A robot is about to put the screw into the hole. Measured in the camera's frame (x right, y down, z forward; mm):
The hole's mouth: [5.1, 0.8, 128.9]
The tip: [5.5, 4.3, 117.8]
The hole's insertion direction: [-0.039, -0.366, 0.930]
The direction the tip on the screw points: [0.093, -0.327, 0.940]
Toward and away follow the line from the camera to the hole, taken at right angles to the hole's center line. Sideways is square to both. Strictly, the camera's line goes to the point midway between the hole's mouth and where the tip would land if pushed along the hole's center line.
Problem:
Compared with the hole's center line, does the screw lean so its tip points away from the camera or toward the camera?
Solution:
away

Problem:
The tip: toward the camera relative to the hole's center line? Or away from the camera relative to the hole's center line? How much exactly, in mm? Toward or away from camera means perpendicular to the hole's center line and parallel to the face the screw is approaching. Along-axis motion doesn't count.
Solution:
toward, 1 mm

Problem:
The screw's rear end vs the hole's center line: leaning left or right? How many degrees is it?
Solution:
left, 7°
